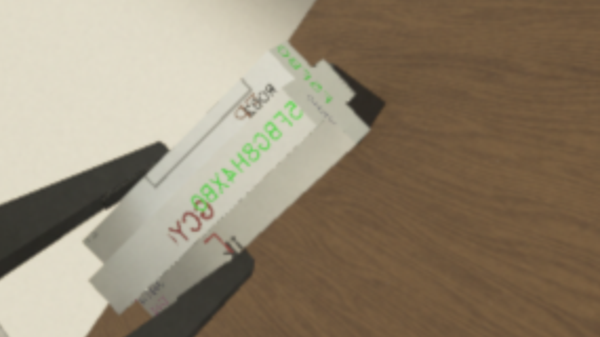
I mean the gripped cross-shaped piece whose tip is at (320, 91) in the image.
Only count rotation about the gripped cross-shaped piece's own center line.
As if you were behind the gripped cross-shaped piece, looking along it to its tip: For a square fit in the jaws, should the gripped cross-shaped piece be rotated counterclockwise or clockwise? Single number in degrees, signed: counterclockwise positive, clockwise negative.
12.2
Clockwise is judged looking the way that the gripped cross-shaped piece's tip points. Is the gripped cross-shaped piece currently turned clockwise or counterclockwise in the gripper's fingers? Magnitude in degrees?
Clockwise, 12.2 deg
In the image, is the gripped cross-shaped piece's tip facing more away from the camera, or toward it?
Toward
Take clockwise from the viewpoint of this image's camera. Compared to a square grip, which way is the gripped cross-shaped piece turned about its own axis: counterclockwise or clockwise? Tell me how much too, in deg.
Counterclockwise, 12.2 deg
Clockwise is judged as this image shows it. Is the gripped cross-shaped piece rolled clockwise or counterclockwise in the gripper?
Counterclockwise
